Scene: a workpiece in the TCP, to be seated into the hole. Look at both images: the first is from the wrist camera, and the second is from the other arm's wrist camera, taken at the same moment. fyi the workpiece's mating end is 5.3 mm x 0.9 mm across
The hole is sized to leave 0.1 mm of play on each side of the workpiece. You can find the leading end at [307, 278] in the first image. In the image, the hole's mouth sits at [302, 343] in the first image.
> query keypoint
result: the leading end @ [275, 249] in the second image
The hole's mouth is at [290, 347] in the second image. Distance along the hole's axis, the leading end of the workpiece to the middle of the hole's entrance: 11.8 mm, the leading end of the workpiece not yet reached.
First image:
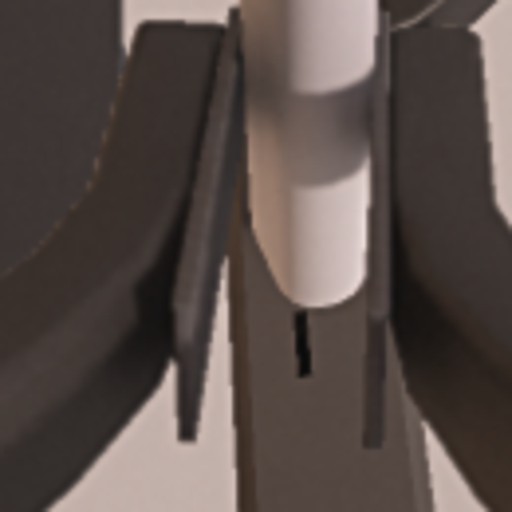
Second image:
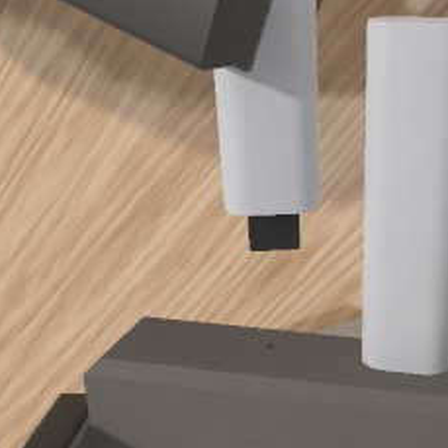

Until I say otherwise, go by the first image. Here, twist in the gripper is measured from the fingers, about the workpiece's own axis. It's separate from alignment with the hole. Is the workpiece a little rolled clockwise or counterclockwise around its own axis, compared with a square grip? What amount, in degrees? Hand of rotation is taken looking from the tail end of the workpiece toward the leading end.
26° counterclockwise
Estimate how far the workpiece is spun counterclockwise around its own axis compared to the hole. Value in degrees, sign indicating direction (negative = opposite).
19
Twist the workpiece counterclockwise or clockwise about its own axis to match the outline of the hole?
Clockwise
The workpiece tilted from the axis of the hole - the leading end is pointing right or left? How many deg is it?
1° left
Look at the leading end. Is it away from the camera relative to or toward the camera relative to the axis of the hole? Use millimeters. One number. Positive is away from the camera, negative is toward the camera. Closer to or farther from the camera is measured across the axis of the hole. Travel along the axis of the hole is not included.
-1.3
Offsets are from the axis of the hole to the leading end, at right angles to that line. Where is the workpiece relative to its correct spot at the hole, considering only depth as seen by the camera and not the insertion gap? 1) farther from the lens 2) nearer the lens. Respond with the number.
2
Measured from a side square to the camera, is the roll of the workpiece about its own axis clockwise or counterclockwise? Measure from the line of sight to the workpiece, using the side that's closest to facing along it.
Counterclockwise
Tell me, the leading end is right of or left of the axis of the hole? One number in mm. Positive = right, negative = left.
0.6
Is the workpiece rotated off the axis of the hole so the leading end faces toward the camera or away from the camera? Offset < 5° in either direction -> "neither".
neither
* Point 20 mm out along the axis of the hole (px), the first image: [296, 199]
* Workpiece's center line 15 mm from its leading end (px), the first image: [307, 160]
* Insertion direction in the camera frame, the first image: [0.00, 0.70, 0.72]
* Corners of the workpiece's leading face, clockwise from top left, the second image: [249, 248], [299, 246], [300, 249], [249, 251]
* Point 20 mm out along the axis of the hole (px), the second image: [286, 173]
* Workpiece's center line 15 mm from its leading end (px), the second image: [267, 105]
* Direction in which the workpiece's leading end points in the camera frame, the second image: [0.01, 0.90, 0.45]
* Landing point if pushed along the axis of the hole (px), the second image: [278, 348]
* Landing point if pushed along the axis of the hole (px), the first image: [310, 358]
